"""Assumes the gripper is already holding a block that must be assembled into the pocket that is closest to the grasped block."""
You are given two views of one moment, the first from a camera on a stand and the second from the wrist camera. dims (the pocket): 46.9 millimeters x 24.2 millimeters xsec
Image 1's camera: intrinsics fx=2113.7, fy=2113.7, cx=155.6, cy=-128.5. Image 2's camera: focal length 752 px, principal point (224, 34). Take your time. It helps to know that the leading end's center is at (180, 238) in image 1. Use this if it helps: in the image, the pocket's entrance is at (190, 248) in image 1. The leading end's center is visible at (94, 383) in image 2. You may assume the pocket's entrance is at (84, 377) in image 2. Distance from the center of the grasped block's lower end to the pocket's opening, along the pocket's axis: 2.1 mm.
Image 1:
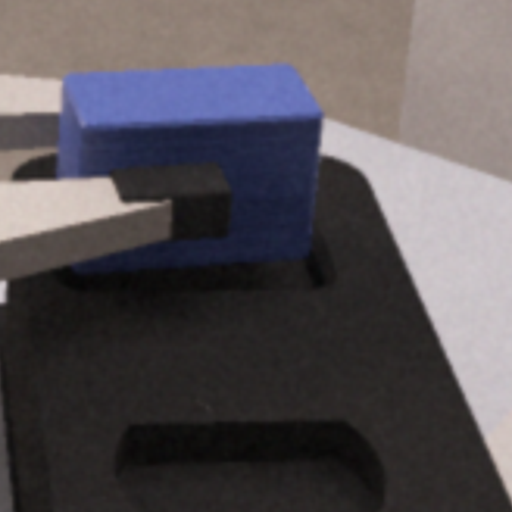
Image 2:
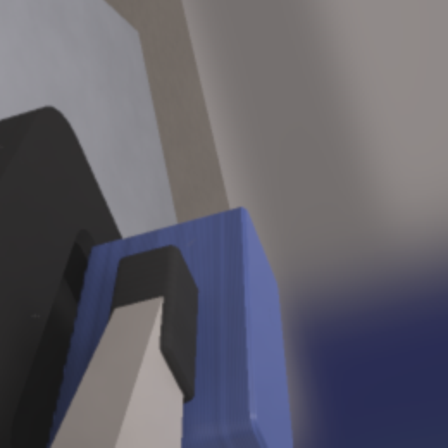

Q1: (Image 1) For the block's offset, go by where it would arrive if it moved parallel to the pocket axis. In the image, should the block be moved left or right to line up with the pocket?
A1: Right

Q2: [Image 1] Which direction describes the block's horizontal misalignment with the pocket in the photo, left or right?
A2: Left

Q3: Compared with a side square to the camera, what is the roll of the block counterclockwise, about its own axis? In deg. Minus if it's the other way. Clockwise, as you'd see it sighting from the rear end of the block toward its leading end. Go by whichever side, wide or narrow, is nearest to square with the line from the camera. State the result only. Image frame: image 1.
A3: 16

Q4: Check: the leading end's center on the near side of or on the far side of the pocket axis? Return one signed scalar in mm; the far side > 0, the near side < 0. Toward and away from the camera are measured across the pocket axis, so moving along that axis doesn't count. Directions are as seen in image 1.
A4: -0.3

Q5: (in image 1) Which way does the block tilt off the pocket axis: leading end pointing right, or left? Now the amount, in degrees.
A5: 0°

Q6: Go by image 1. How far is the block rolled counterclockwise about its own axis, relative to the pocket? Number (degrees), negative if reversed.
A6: 6

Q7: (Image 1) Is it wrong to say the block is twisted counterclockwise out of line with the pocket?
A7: No

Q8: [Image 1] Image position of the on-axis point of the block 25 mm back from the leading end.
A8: (190, 115)

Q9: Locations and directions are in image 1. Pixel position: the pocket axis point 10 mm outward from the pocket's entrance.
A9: (194, 200)

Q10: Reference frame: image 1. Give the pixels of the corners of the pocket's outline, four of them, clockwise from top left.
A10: (55, 215), (303, 213), (330, 283), (67, 286)

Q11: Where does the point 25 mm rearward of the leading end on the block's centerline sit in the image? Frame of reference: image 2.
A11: (242, 347)

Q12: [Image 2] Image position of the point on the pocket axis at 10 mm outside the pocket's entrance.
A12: (141, 363)

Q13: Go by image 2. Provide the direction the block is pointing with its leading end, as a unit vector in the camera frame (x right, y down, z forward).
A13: [-0.95, 0.29, 0.13]

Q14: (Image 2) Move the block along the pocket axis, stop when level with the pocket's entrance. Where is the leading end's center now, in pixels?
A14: (81, 386)

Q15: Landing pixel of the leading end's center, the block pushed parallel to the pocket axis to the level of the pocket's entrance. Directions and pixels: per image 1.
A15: (179, 248)
